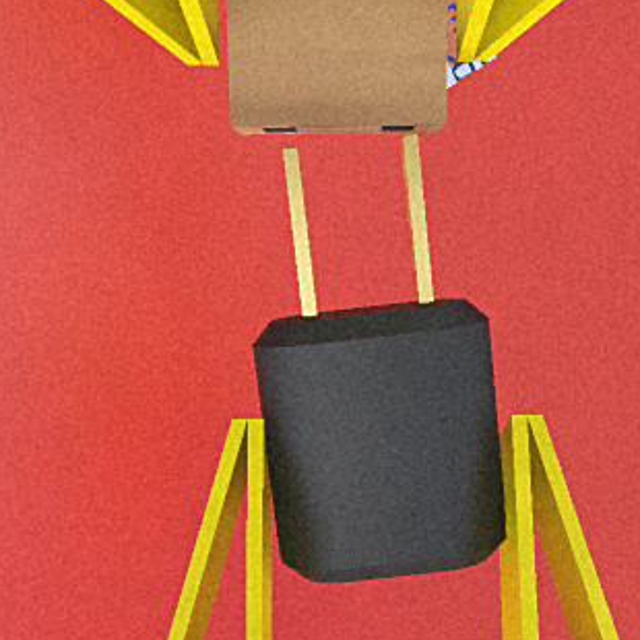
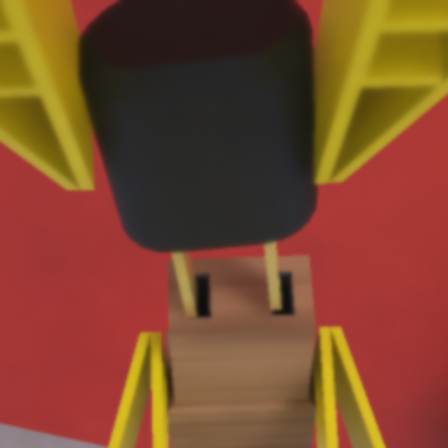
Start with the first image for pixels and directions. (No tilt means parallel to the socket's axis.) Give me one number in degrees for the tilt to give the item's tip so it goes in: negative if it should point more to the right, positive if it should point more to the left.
-6°
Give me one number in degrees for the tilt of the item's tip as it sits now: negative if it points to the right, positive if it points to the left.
+6°
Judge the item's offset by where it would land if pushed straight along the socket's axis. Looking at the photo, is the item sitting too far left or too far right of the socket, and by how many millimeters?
Too far right, 1.1 mm
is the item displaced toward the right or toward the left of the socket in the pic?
toward the right
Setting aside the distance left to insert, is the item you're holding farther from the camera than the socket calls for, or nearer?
Nearer
